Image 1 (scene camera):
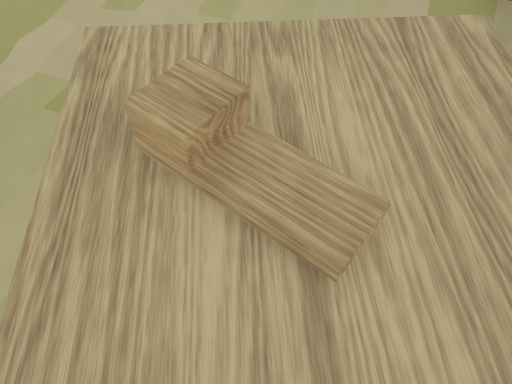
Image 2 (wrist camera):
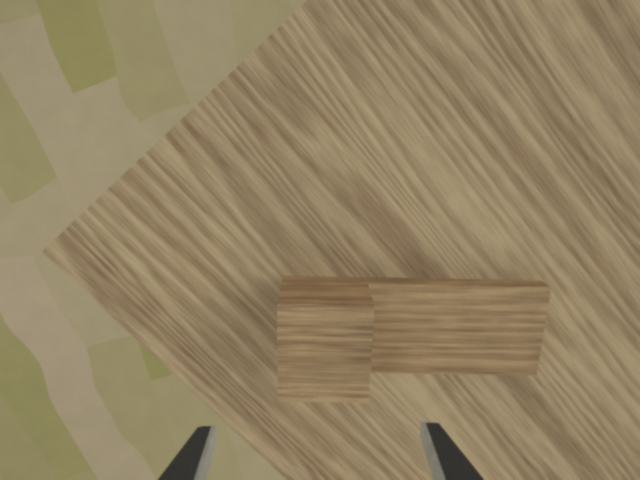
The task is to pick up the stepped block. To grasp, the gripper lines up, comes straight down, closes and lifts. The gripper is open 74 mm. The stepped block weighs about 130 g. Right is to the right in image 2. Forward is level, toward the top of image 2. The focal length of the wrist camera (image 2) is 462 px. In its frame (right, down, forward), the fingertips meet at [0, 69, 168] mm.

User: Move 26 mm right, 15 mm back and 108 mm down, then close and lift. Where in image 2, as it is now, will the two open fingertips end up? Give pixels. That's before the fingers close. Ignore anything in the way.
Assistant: [298, 332] and [422, 331]

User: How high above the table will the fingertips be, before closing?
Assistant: 17 mm

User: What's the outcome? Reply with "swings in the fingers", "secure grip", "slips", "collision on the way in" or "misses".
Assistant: collision on the way in
